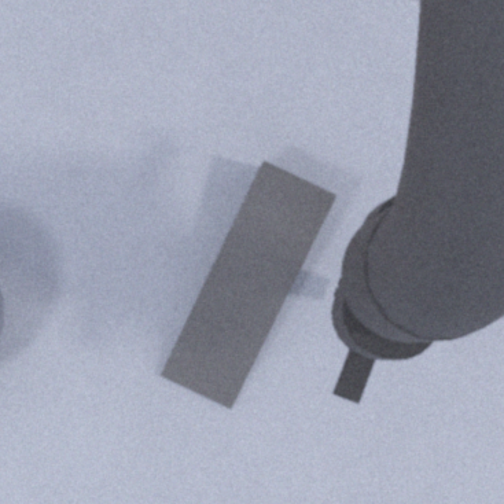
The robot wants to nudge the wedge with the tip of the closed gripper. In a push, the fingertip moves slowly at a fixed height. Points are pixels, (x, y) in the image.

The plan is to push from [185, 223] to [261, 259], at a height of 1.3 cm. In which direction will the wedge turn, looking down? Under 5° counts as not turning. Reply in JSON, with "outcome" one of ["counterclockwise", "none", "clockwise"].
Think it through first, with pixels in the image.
In the image, it goes mostly right.
The center of mass is at [259, 259].
The push's line passes through the center of mass.
Pushing right, through the center of mass, slides it with almost no turn.
Answer: {"outcome": "none"}
